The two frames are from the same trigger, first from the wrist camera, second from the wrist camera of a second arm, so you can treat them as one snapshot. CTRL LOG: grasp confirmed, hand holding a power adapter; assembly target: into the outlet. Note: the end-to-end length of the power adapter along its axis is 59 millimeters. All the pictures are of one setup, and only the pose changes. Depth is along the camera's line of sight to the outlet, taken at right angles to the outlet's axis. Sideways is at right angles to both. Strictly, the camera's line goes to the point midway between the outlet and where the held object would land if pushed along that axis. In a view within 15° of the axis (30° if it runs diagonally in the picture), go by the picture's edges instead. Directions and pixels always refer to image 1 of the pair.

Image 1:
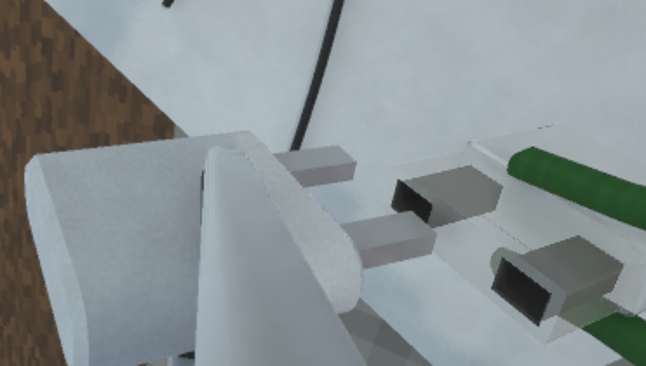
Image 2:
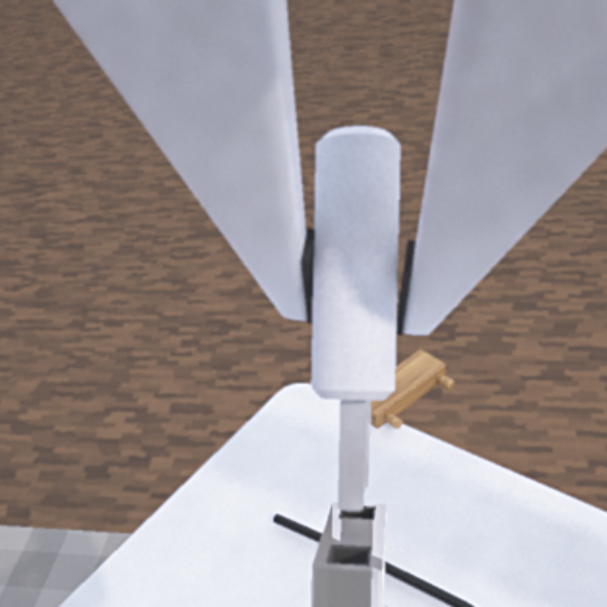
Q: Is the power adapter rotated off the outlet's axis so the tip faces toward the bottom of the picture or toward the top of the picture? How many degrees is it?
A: 3.2° down
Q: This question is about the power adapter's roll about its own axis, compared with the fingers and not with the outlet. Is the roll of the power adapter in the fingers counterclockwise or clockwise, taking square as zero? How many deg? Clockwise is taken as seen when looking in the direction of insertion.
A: 0.5° clockwise
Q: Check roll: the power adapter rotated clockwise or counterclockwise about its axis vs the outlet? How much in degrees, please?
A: 0.0°
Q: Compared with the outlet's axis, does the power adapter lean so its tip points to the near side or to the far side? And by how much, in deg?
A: 3.7° to the near side

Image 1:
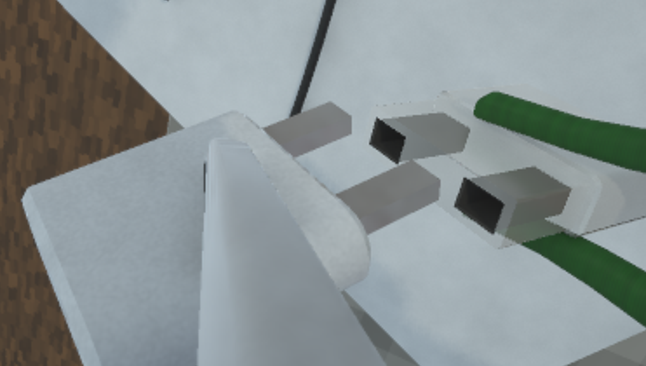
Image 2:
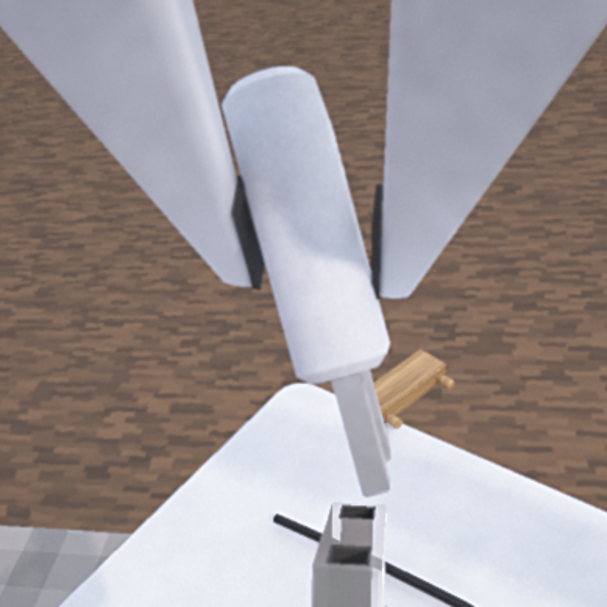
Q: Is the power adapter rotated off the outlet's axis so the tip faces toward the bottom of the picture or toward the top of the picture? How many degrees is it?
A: 12.9° up
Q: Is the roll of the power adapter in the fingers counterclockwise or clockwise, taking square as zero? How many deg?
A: 0.1° clockwise
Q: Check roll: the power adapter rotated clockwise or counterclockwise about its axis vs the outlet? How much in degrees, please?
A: 0.0°
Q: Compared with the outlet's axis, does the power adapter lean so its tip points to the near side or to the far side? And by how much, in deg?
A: 10.2° to the near side

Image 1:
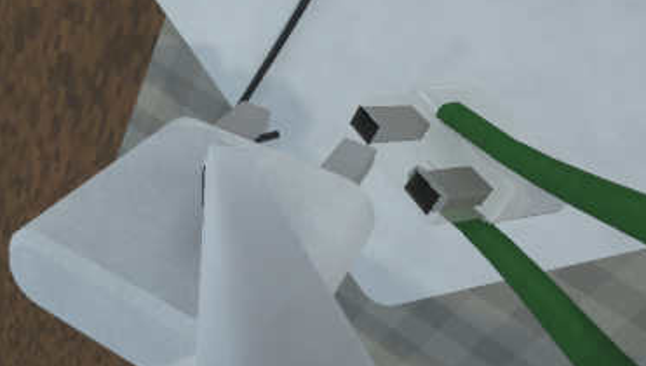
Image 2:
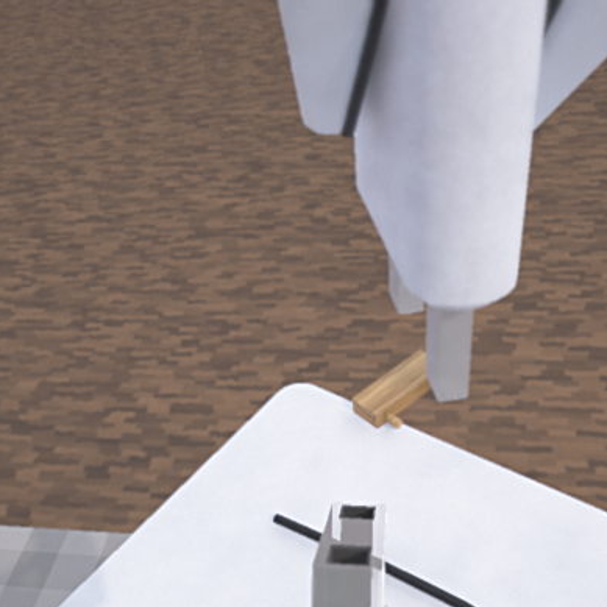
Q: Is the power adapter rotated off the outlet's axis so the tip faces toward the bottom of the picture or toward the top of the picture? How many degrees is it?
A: 24.0° up
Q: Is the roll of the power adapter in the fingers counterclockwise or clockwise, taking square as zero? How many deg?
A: 2.6° counterclockwise
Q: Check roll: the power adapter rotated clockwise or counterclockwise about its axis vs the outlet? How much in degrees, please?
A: 14.0° counterclockwise
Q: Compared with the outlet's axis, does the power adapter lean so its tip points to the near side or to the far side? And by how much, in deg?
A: 23.0° to the far side

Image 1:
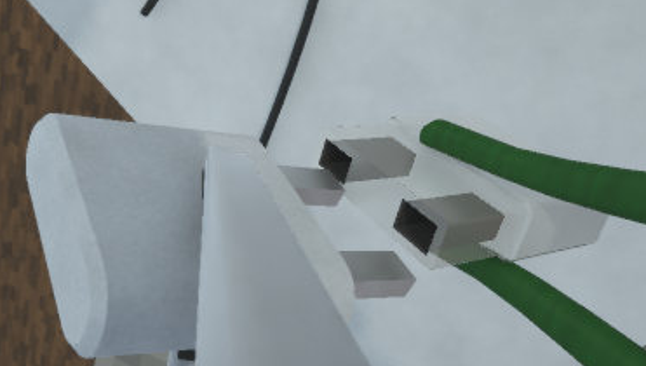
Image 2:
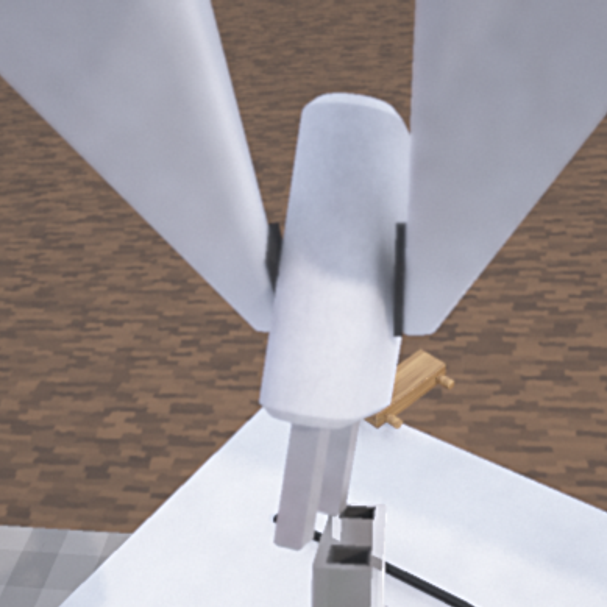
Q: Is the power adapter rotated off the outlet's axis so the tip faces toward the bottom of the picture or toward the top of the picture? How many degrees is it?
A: 7.4° down
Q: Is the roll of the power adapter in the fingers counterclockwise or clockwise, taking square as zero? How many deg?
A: 8.6° clockwise
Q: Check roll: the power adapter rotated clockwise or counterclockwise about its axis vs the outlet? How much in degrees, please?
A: 8.8° clockwise
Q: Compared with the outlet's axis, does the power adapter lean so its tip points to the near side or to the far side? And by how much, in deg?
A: 3.0° to the far side
